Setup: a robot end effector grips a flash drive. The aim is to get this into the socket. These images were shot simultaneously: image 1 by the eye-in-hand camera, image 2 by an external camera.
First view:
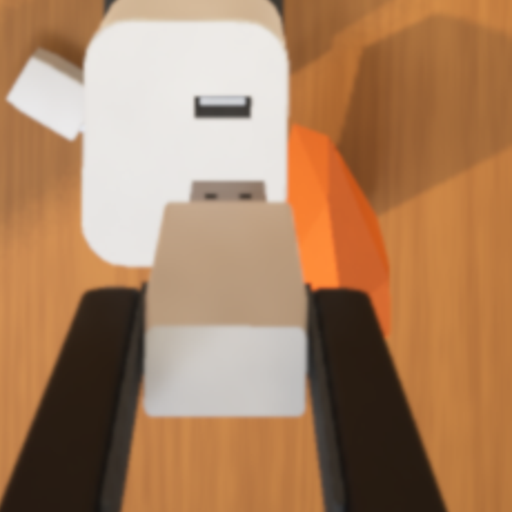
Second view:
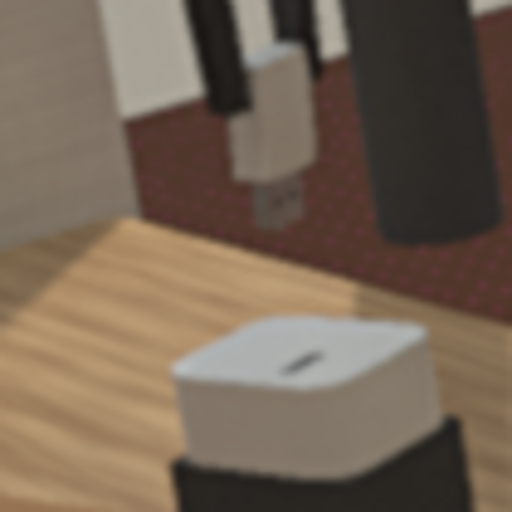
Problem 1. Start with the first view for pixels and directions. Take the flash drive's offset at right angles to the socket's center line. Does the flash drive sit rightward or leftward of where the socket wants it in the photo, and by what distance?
Rightward, 1.5 mm
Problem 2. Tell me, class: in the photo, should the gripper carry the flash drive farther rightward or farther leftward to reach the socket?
It should carry it farther leftward.
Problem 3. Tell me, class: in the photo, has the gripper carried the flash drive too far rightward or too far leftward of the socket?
It has carried it too far rightward.
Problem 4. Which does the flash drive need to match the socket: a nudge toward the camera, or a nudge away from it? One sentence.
It needs a nudge away from the camera.
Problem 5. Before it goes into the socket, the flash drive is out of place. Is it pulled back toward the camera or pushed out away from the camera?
Pulled back
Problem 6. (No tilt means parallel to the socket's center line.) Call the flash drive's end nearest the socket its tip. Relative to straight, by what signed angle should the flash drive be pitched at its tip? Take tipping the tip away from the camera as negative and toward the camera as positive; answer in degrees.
+5.8°
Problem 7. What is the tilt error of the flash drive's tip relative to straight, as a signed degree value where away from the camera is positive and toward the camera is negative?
+5.8°
